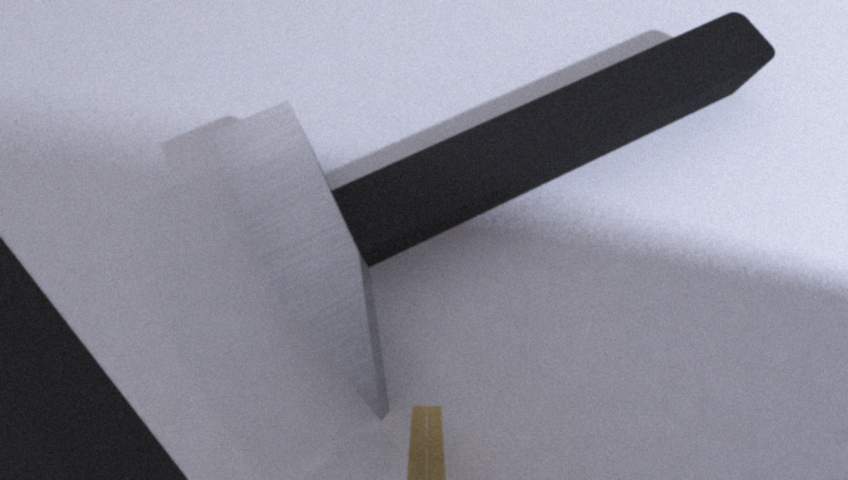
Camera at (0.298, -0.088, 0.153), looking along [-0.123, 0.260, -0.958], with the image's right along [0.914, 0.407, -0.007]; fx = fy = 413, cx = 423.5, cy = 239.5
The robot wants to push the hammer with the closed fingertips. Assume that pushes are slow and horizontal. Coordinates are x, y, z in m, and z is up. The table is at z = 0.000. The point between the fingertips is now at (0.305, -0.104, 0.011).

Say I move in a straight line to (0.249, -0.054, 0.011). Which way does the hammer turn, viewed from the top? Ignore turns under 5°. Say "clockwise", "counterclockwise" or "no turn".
no turn

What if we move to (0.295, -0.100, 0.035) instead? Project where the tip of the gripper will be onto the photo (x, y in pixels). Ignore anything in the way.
(396, 404)

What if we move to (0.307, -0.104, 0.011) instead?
(431, 426)
